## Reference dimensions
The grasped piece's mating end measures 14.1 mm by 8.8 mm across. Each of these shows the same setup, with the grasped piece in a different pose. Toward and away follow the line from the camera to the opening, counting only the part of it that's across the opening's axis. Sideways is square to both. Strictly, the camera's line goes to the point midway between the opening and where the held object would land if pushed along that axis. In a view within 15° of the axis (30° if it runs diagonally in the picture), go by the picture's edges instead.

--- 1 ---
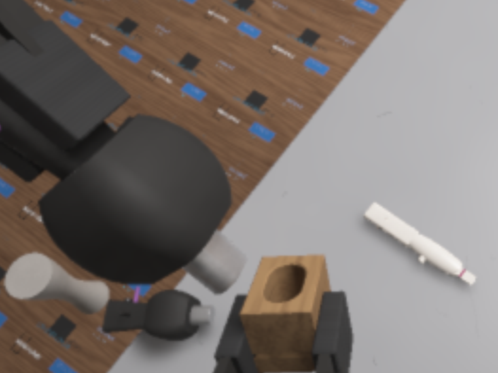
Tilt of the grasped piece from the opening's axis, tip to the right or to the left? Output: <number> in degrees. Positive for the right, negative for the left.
30
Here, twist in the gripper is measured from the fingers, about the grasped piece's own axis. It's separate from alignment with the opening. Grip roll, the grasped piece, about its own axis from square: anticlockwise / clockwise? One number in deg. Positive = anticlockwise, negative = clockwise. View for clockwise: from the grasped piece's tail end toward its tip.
1
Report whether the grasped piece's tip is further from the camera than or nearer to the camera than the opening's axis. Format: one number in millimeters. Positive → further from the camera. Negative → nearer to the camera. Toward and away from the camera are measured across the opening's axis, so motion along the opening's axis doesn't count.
6
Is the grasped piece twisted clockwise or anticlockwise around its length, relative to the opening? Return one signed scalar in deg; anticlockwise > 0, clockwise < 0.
-7
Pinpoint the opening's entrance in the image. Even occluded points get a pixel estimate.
(284, 281)

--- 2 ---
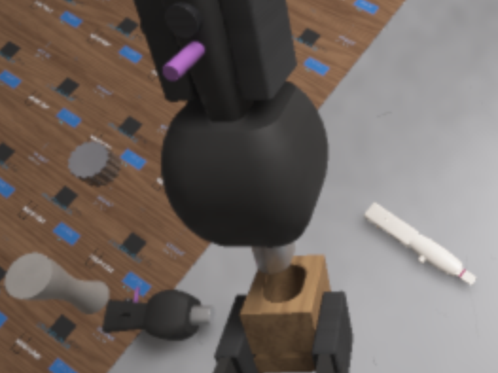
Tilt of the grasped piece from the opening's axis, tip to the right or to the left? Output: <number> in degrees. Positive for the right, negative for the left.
1
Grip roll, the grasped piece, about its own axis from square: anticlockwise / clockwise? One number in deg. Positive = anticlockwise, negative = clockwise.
0
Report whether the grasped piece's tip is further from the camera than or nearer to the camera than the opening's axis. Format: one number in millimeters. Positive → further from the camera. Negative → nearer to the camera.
2
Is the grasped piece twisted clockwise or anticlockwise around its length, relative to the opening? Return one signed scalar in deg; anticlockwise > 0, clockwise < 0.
-3
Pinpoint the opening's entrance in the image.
(284, 281)

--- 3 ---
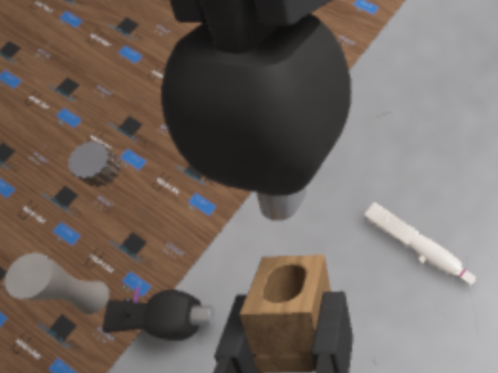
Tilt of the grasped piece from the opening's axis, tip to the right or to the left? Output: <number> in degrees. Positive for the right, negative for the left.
-1
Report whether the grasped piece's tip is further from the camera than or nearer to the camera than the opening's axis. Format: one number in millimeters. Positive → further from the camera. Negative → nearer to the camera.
2
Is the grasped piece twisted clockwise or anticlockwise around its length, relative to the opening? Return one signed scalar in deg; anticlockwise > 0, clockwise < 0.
-15
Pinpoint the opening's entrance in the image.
(284, 281)

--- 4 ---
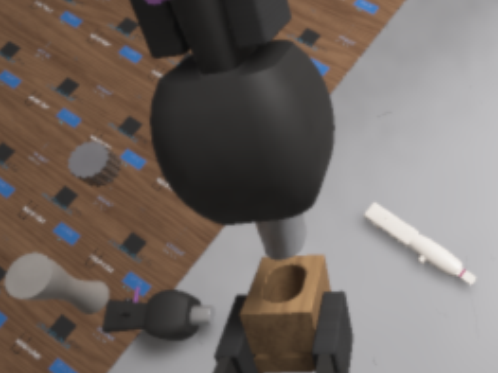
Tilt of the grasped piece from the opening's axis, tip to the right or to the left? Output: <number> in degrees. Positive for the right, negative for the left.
4
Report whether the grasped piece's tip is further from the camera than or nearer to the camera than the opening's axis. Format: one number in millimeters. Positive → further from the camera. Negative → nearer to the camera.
-9
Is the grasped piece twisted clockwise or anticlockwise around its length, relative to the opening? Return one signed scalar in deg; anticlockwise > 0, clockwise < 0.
0
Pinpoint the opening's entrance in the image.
(284, 281)

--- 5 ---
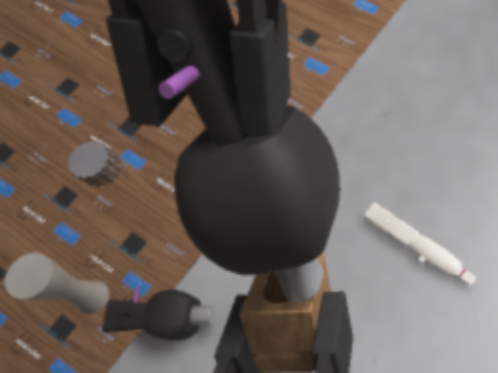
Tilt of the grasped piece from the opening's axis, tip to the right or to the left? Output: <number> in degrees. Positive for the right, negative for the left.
9
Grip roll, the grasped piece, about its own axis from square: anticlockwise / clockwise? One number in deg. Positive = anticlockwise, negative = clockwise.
-1
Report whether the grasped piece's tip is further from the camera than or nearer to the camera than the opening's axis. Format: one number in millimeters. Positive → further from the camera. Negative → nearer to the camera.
-6
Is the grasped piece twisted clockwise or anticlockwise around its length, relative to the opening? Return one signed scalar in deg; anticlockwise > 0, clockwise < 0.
-1
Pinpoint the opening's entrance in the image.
(284, 281)

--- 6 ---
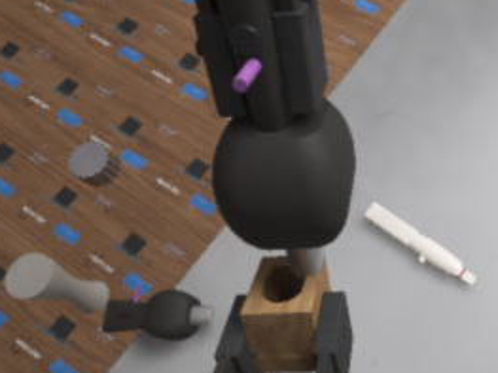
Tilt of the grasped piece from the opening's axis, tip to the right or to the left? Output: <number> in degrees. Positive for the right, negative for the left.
0
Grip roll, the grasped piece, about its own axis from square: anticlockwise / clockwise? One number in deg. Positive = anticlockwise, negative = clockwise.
0
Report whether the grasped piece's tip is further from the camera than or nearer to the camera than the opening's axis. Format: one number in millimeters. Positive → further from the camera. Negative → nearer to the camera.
6
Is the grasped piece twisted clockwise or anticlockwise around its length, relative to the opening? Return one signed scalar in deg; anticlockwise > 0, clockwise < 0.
1
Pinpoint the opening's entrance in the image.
(284, 281)

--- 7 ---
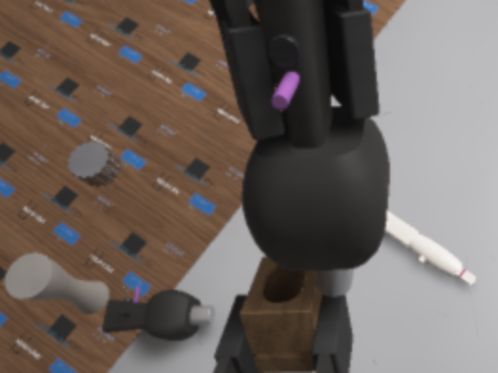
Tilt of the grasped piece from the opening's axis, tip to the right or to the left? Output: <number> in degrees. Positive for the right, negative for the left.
0
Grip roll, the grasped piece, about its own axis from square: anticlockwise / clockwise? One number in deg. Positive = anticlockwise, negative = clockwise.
-24
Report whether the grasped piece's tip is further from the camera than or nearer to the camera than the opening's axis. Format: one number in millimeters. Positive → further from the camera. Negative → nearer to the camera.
-5
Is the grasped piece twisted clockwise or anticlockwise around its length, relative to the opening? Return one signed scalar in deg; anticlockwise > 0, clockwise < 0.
0
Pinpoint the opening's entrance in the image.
(284, 281)

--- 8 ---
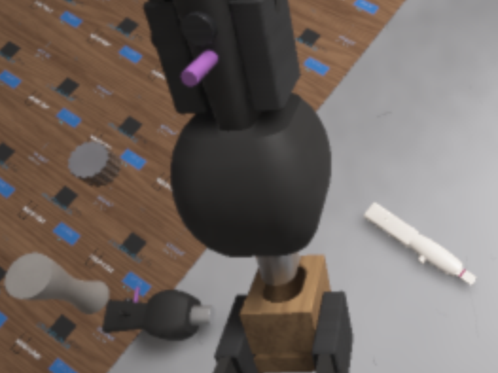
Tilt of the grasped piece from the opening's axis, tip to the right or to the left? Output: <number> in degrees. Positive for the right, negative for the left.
0
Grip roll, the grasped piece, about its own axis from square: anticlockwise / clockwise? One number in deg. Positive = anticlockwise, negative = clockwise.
0
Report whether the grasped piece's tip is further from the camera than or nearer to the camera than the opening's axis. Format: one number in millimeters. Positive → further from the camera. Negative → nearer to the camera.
0
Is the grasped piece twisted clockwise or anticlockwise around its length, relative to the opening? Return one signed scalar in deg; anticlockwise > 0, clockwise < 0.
0
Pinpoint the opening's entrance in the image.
(284, 281)
